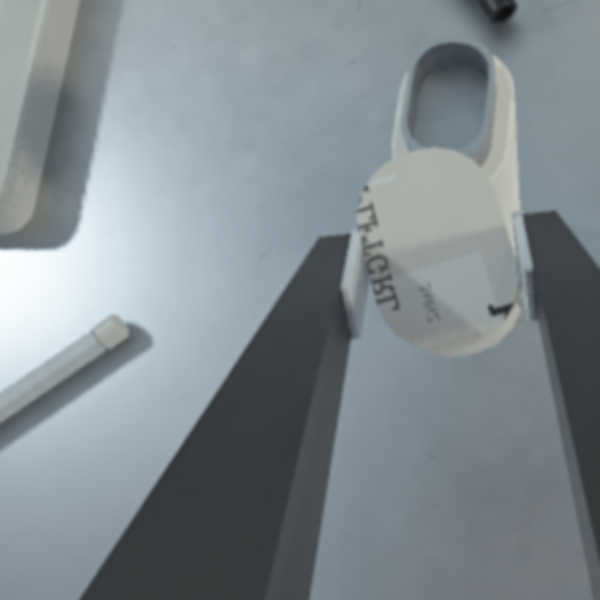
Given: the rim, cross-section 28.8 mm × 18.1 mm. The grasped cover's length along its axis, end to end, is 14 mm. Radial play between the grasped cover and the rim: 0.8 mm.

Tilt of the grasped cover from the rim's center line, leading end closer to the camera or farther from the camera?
Farther

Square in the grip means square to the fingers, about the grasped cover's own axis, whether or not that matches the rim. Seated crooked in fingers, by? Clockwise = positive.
-10°

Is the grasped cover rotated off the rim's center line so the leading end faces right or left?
Right

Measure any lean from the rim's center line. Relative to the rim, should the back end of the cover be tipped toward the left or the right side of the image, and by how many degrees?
Toward the right side, 4 degrees

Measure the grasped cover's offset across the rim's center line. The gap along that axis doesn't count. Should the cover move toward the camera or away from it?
away

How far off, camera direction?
35.5 mm too close to the camera.

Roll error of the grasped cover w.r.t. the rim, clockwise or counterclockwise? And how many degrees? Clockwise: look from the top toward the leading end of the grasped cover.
Counterclockwise, 22°

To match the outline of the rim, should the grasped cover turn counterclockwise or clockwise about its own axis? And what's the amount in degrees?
Clockwise, 22°
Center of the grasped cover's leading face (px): [447, 261]
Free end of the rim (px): [448, 95]
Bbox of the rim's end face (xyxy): [401, 35, 494, 158]
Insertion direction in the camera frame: [0.13, 0.37, 0.92]
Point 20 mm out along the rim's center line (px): [437, 42]
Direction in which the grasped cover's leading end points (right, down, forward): [0.18, 0.27, 0.95]
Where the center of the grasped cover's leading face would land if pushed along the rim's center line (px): [448, 264]
